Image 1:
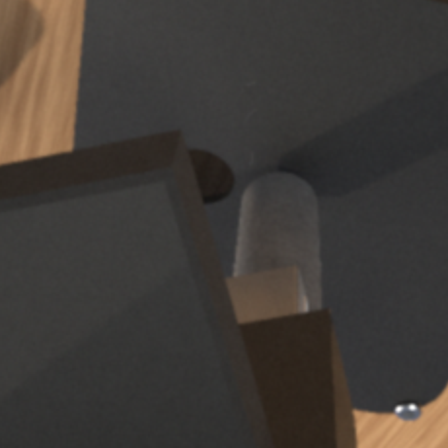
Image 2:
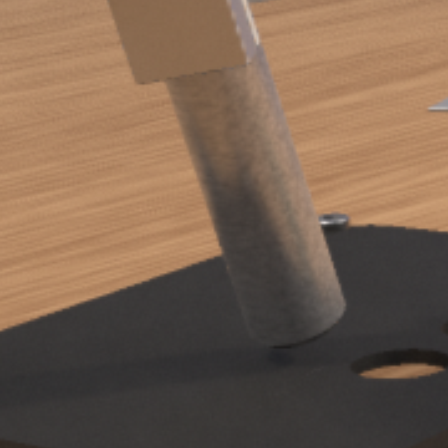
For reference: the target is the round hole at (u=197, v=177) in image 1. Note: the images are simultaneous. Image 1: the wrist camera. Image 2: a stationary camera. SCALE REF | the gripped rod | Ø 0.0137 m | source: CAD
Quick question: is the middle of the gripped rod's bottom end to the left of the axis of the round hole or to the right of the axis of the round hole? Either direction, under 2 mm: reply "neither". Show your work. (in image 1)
Tip at (279, 203), round hole at (197, 177)
Gap along the axis ≈ 4.0 mm
Pushed straight in, it lands at (282, 187)
Its miss has a component of 85.2 px right
Scale that way ≈ 5.46 px/mm
Offset = 85.2 / 5.46 = 15.6 mm
=> right

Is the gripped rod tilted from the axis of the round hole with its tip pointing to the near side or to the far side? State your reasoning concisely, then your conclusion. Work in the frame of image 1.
If it were straight, the gripped rod would be seen about 45° from end-on
It's seen about 27° from end-on
Its rear end leans 45 - 27 = 18° to the near side, so its tip points to the far side
=> far side

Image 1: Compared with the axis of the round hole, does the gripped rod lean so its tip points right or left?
left
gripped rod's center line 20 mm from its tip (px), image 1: (277, 259)
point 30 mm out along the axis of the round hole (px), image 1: (166, 303)
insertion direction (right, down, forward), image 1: [0.09, -0.72, 0.69]
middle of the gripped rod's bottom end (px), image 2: (299, 326)
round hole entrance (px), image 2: (401, 363)
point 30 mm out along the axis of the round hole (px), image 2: (388, 145)
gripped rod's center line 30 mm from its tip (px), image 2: (237, 135)
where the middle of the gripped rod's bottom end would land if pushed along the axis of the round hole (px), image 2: (301, 354)
